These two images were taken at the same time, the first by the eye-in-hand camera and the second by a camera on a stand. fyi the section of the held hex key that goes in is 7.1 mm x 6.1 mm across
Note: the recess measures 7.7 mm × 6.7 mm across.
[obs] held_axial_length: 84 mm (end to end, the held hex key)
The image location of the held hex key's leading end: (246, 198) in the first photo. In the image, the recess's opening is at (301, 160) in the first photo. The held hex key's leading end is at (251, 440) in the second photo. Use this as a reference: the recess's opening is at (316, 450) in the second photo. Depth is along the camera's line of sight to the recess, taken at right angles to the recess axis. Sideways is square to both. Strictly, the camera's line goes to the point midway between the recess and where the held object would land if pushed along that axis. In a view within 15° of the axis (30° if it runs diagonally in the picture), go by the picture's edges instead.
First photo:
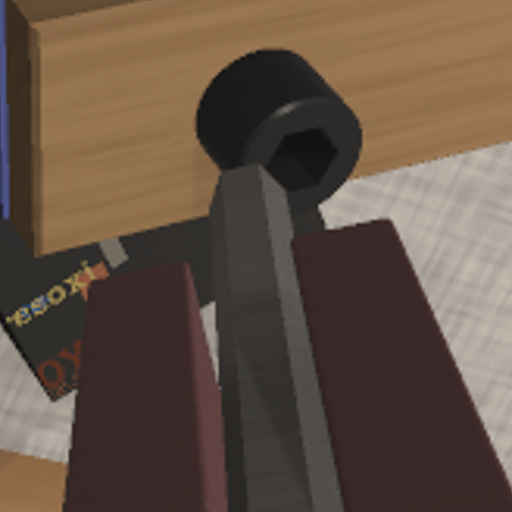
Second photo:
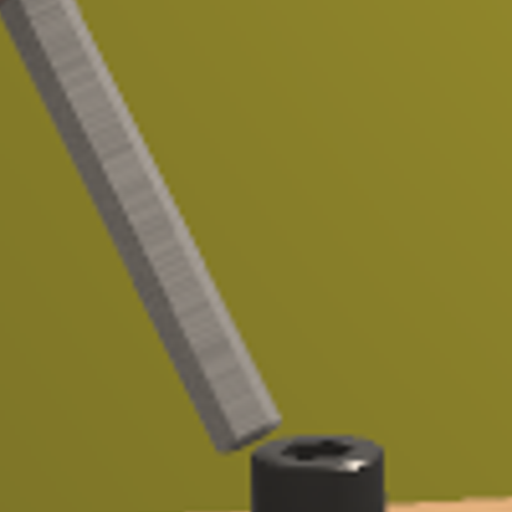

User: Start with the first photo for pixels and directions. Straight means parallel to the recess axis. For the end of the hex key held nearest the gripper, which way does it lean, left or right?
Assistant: left
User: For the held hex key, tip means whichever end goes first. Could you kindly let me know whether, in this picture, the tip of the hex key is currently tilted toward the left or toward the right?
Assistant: The tip is tilted toward the right.
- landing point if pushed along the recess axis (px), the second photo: (252, 457)
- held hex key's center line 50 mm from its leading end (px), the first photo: (272, 400)
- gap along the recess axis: 1.7 mm
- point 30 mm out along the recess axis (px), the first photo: (470, 360)
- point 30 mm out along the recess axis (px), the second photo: (304, 139)
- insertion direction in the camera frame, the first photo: [-0.35, -0.51, 0.79]
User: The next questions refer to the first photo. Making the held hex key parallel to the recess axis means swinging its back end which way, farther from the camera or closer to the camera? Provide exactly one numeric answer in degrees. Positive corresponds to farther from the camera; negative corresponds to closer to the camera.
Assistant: 31
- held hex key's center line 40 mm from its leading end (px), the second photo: (65, 65)
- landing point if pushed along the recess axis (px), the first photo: (238, 187)
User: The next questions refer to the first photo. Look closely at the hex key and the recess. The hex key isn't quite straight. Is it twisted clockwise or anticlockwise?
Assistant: anticlockwise
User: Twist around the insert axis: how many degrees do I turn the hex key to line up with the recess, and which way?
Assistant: 10°, clockwise
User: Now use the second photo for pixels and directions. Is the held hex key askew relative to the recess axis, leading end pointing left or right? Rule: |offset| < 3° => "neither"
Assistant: right
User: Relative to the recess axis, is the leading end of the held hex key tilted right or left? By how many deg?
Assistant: right, 24°
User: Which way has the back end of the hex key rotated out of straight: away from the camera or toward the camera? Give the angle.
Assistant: Away from the camera, 21°
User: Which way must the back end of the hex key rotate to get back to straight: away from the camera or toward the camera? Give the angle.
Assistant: Toward the camera, 21°
